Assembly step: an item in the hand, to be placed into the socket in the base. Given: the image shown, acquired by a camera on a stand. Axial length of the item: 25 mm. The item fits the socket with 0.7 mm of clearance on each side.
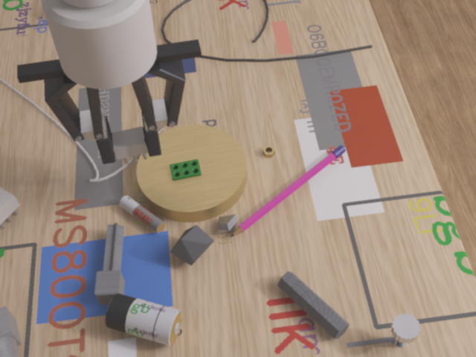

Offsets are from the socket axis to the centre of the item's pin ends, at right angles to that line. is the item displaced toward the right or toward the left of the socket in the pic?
toward the left
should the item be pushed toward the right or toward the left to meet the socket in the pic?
toward the right
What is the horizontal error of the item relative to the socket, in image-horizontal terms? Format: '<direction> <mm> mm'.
left 37.6 mm
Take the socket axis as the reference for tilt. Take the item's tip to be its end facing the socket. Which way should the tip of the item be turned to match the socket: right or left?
Left
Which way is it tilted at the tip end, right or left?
right
